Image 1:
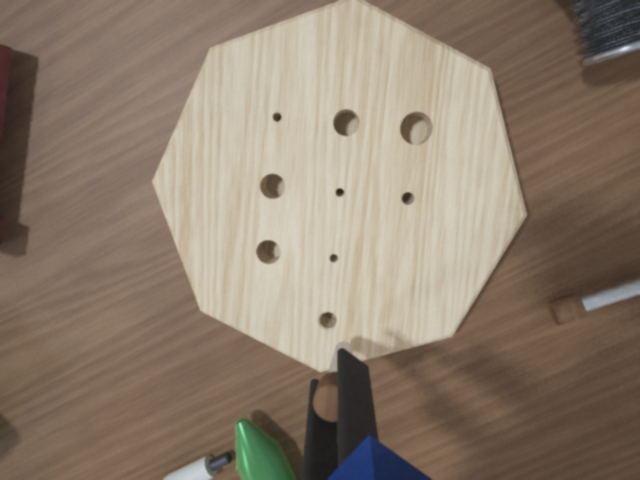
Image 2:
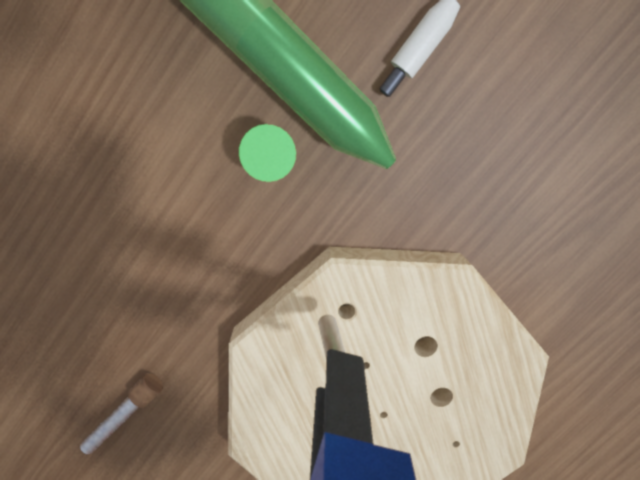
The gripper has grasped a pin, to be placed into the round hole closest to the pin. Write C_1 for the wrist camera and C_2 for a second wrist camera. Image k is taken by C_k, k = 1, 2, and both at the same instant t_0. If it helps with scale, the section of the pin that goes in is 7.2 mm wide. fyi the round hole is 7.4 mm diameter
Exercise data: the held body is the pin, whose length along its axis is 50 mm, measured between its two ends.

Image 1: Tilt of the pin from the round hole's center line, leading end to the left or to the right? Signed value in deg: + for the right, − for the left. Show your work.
Leading end at (343, 350)
50 mm back along its center line: (332, 403)
If it were straight, that would be at (341, 422)
The difference has a component of 10.8 px to the left
At about 3.5 px/mm, that's 10.8 / 3.5 = 3.1 mm
Its tail end leans asin(3.1 / 50) = 4° that way, so its leading end points to the right
Answer: 4
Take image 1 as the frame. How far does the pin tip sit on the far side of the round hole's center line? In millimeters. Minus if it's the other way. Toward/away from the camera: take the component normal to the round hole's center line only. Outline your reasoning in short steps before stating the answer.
Image 1: leading end at (343, 350), round hole at (328, 320)
Image 2: leading end at (327, 322), round hole at (346, 312)
Let g be the gap along the axis, d the offset away from image 1's camera, and s the offset to the right in image 1
s ≈ 7.3 mm
In image 1 it looks 10.3 mm out along the axis: 0.35 g + 0.94 d - 0.05 s = 10.3
In image 2 it looks 2.5 mm out along the axis: 0.44 g - 0.88 d + 0.14 s = 2.5
Solving: g = 14.9 mm, d = 5.8 mm
Answer: 5.8
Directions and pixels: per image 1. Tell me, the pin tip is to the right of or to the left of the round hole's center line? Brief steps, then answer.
Leading end at (343, 350), round hole at (328, 320)
Gap along the axis ≈ 14.9 mm
Pushed straight in, it lands at (344, 335)
Its miss has a component of 17.4 px to the right
Scale that way ≈ 2.37 px/mm
Offset = 17.4 / 2.37 = 7.3 mm
Answer: Right
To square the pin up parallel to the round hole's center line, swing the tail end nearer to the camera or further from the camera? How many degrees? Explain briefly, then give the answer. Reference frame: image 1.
Leading end at (343, 350)
50 mm back along its center line: (332, 403)
If it were straight, that would be at (341, 422)
The difference has a component of 16.9 px nearer to the camera
At about 3.19 px/mm, that's 16.9 / 3.19 = 5.3 mm
Its tail end leans asin(5.3 / 50) = 6° that way, so its leading end points further from the camera
Answer: 6 degrees further
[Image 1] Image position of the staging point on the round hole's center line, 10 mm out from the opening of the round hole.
(326, 329)
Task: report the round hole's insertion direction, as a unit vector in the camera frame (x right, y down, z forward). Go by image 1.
[0.06, -0.18, 0.98]
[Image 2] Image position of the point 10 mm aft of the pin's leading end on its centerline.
(330, 336)
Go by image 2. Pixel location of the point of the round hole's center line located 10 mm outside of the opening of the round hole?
(348, 323)
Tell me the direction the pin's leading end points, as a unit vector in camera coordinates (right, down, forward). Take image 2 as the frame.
[-0.12, -0.37, 0.92]
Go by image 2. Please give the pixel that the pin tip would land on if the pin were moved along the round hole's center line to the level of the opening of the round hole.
(325, 305)
